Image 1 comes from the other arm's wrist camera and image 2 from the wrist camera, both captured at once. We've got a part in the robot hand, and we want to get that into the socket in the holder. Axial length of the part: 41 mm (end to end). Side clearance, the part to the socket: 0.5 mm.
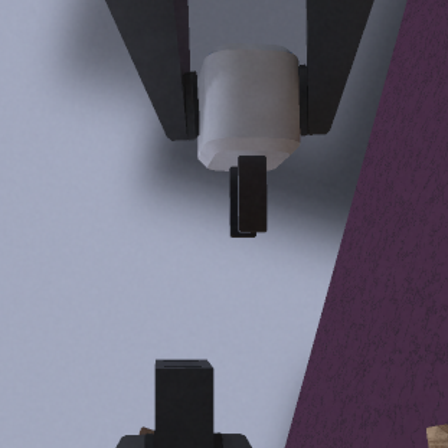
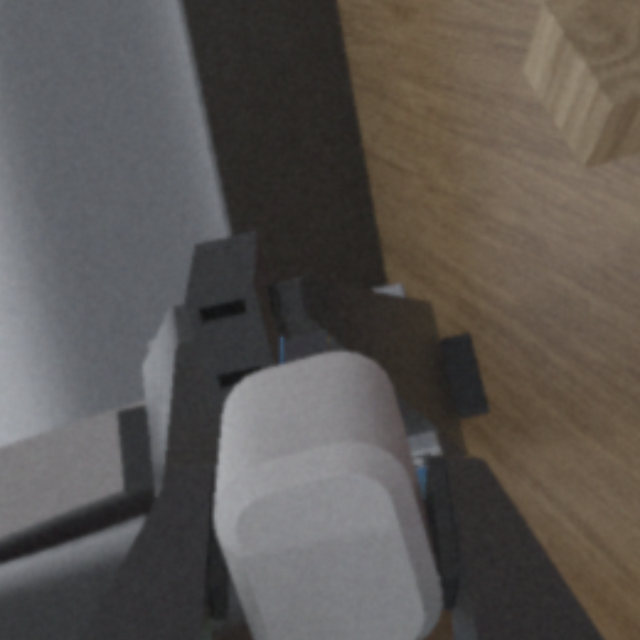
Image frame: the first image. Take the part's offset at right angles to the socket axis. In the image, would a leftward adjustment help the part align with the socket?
Yes
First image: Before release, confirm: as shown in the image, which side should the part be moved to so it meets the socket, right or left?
Left
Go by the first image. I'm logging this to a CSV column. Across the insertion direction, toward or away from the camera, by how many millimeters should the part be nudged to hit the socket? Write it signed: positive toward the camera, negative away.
7.9
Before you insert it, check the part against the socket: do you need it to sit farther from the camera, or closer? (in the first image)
Closer
